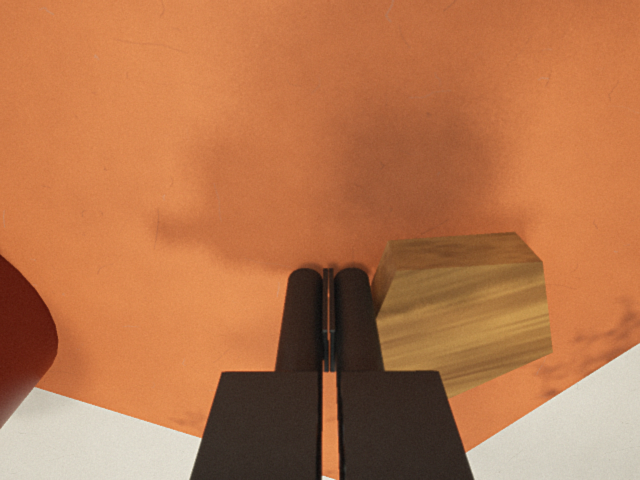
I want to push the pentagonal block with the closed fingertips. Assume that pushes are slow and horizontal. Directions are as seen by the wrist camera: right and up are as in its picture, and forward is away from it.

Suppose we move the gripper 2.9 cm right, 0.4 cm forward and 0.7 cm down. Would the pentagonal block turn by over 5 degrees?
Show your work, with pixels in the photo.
The push goes from (328, 287) to (404, 305).
In the photo, it goes mostly right.
The center of mass is at (449, 317).
The push's line passes through the center of mass.
Pushing right, through the center of mass, slides it with almost no turn.
Answer: No.

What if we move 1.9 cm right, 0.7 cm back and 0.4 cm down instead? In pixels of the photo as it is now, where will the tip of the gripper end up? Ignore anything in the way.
(383, 300)

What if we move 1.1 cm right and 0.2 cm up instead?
(359, 281)
